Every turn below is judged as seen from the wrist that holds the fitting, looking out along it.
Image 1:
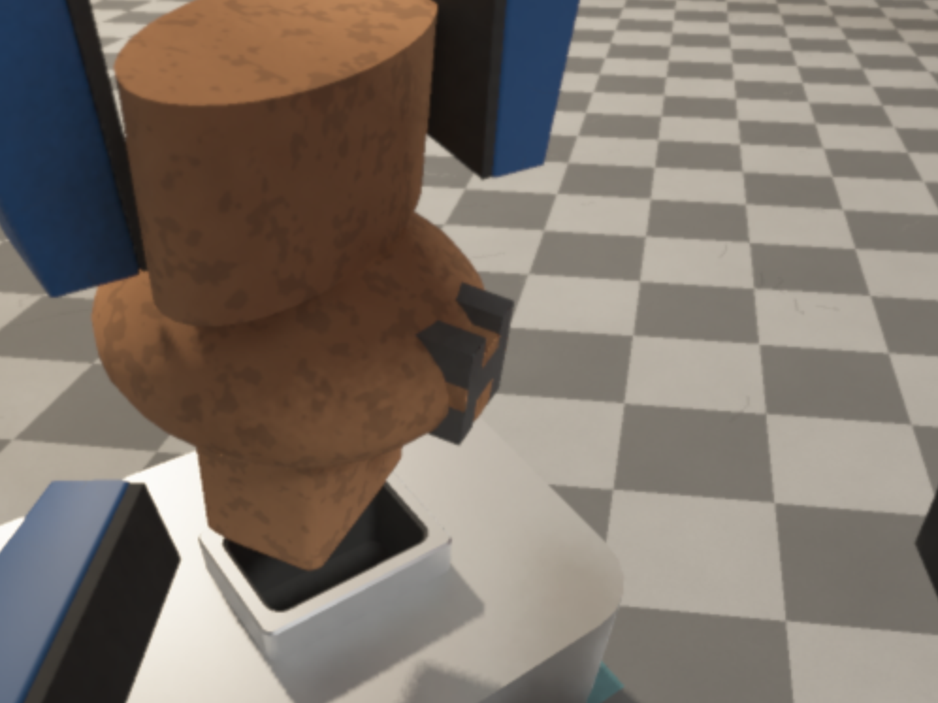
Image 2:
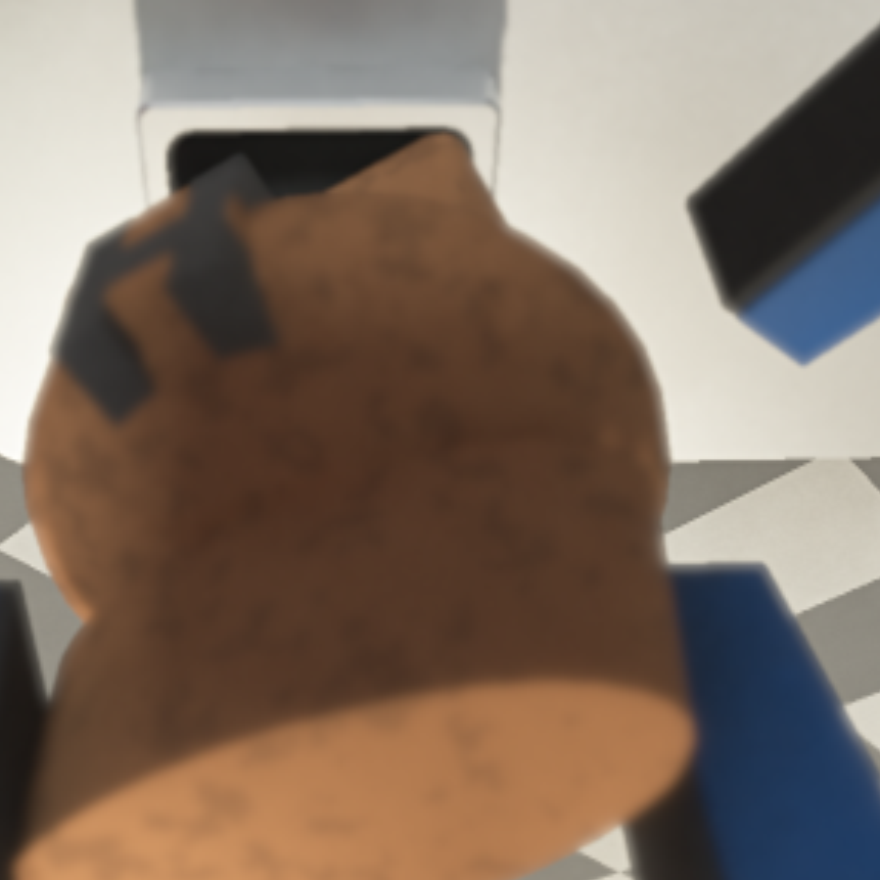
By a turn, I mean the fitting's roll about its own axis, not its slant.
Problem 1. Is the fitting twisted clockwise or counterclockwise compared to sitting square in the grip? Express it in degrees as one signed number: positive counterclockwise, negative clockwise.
+31
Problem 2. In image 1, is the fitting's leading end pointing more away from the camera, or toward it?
Away
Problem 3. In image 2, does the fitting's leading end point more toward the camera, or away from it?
Away
